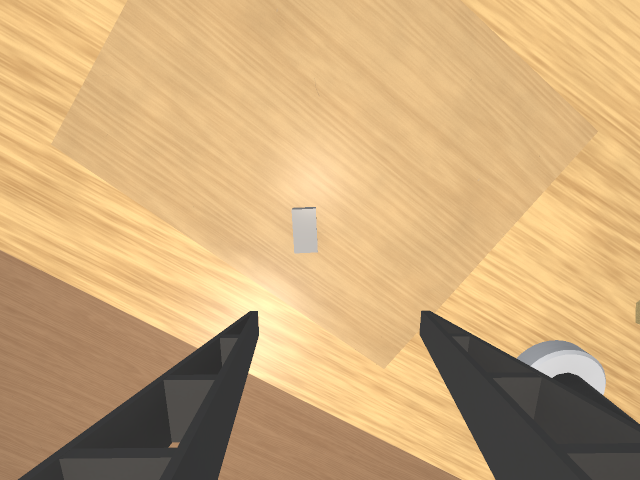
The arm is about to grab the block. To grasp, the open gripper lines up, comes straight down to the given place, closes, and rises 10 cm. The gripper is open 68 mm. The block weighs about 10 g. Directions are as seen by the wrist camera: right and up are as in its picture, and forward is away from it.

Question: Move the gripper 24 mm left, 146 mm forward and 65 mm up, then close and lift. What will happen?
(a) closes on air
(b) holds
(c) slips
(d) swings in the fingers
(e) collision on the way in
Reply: b

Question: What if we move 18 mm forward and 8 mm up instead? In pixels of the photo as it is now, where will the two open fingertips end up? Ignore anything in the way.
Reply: [266, 296] and [408, 296]

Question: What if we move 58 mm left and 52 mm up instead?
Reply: [120, 198] and [283, 198]

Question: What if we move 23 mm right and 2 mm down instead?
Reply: [313, 328] and [475, 328]

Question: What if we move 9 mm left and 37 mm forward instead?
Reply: [256, 304] and [381, 303]

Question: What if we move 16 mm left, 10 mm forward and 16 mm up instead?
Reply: [227, 281] and [378, 281]

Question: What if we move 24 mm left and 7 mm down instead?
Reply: [201, 341] and [363, 340]

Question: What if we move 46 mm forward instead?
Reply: [274, 301] and [394, 300]

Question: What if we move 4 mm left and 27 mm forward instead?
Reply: [260, 308] and [394, 308]
